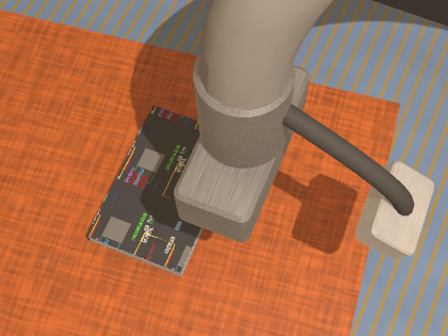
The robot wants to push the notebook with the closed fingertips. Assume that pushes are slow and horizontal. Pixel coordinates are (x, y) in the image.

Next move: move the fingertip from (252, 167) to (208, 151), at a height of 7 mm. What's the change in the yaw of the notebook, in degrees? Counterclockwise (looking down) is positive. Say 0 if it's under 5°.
15
